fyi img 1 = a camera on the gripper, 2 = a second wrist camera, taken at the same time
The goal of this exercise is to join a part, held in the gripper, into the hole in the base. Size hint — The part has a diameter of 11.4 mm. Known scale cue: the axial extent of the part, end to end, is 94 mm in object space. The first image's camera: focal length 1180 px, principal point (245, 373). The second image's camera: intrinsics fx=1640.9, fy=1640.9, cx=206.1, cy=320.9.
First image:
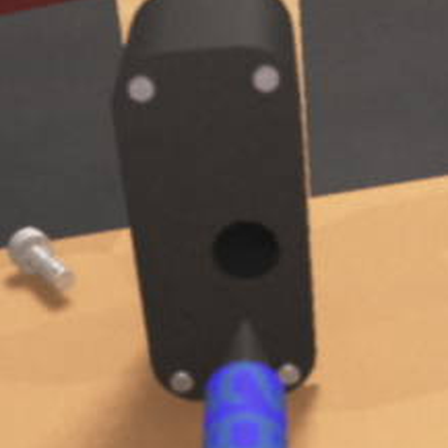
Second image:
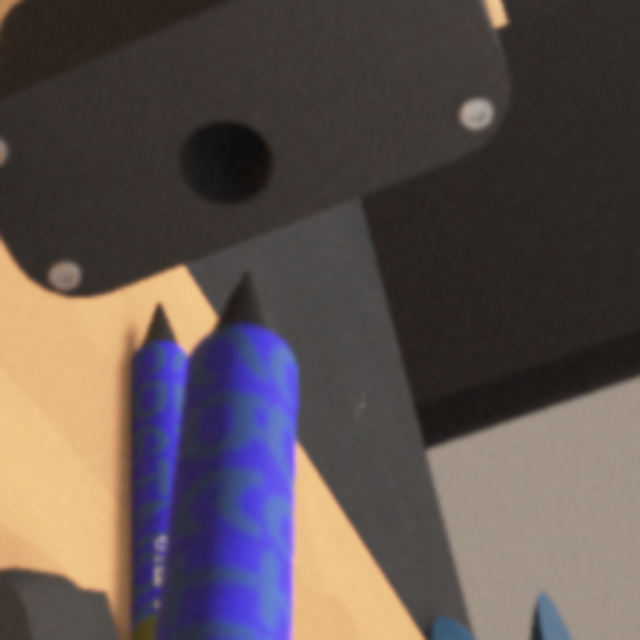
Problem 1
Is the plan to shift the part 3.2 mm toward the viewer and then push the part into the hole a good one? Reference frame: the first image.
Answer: Not yet. That move goes the wrong way. Tilt the part's rear end 2° toward the viewer, pivoting on its leading end. Shift the part 3.2 mm away from the viewer. Then push it straight in.
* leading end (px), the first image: (245, 323)
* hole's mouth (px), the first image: (246, 252)
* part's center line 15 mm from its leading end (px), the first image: (245, 381)
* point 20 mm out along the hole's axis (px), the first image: (246, 311)
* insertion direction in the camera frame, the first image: [0.00, -0.56, 0.83]
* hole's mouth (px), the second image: (225, 164)
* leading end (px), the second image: (247, 276)
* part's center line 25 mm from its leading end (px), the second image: (238, 411)
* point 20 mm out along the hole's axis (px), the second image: (222, 245)
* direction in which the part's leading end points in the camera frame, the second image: [0.06, -0.56, 0.83]
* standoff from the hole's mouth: 28.9 mm
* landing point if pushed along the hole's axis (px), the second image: (248, 156)
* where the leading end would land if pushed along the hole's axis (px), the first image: (245, 236)

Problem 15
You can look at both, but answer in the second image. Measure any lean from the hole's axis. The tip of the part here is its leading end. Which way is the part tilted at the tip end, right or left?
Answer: Right

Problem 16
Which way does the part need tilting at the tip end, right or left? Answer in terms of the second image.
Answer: Left
